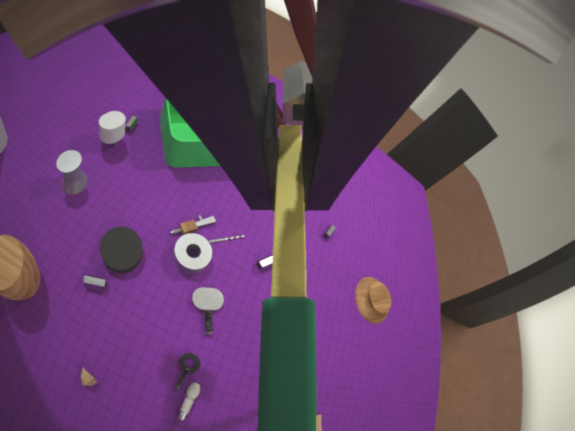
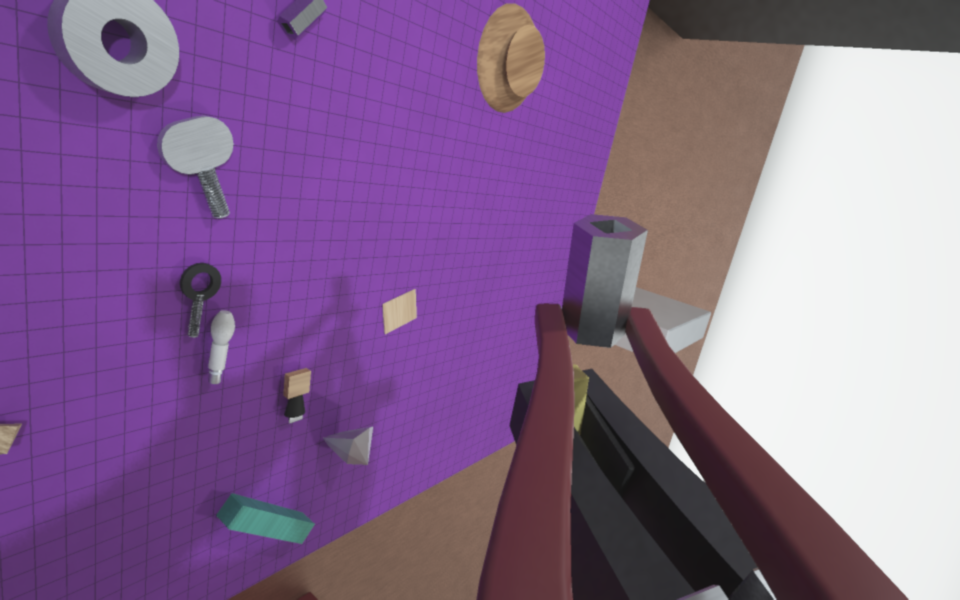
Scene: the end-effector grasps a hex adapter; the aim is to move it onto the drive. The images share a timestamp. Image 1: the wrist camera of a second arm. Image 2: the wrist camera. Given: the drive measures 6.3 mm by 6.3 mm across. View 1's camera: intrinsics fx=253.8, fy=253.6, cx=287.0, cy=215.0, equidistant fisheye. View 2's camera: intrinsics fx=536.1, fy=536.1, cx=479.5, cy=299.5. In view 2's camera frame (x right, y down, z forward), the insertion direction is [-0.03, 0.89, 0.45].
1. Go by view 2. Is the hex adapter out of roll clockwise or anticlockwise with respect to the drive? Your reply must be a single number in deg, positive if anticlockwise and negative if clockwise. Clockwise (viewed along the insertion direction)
1
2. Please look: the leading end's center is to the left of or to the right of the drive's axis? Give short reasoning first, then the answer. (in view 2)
Leading end at (592, 331), drive at (571, 372)
Gap along the axis ≈ 10.8 mm
Pushed straight on, it lands at (586, 369)
Its miss has a component of 14.4 px to the right
Scale that way ≈ 4.19 px/mm
Offset = 14.4 / 4.19 = 3.4 mm
=> right
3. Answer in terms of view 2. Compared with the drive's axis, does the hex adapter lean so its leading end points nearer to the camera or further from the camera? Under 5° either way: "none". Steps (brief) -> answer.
If it were straight, the hex adapter would be seen about 61° from end-on
It's seen about 59° from end-on
Its tail end leans 61 - 59 = 2° nearer to the camera, so its leading end points further from the camera
=> none
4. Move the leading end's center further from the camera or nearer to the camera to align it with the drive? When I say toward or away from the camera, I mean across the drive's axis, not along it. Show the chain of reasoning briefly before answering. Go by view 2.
View 2: leading end at (592, 331), drive at (571, 372)
View 1: leading end at (302, 112), drive at (290, 132)
Let g be the gap along the axis, d the offset away from view 2's camera, and s the offset to the right in view 2
s ≈ 3.4 mm
In view 2 it looks 10.2 mm out along the axis: 0.83 g + 0.55 d - 0.01 s = 10.2
In view 1 it looks 6.7 mm out along the axis: 0.6 g - 0.65 d + 0.46 s = 6.7
Solving: g = 10.9 mm, d = 2.2 mm
=> nearer
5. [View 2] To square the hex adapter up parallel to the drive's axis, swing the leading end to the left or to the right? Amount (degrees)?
right, 1°
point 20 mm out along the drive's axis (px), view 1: (290, 99)
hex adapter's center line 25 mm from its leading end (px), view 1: (300, 78)
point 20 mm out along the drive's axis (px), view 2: (581, 298)
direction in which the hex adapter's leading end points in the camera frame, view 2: [-0.05, 0.87, 0.48]
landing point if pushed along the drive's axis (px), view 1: (303, 131)
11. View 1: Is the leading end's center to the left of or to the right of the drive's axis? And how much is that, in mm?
right, 4.1 mm
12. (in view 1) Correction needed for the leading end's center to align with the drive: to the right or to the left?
left
